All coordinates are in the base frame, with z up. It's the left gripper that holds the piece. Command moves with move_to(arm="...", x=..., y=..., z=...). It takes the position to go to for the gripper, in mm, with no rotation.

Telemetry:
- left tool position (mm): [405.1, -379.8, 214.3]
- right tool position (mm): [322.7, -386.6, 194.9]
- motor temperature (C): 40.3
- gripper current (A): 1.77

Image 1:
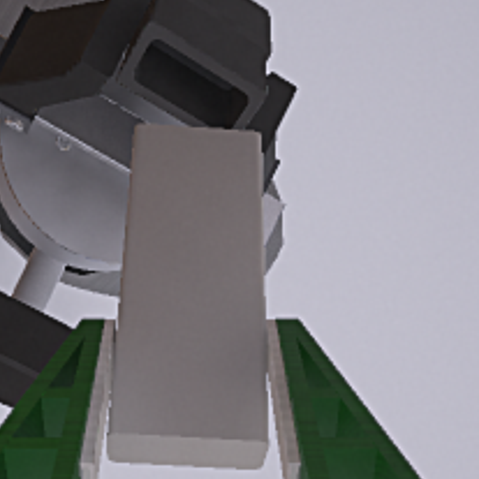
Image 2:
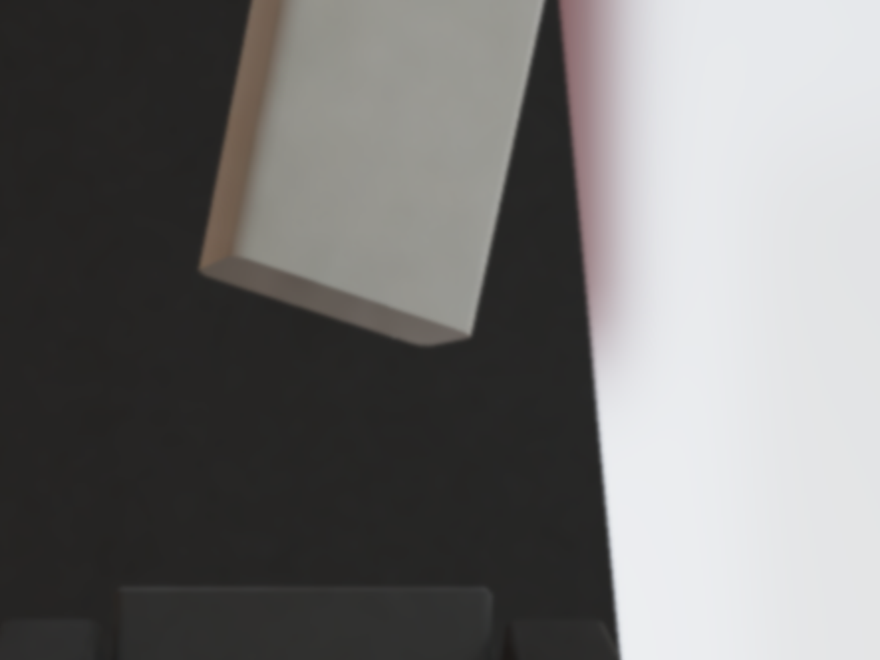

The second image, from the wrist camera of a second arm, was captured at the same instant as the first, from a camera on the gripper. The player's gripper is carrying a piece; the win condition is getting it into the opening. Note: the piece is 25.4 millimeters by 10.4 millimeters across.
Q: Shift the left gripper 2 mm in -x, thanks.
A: move_to(arm="left", x=403.1, y=-379.8, z=214.3)
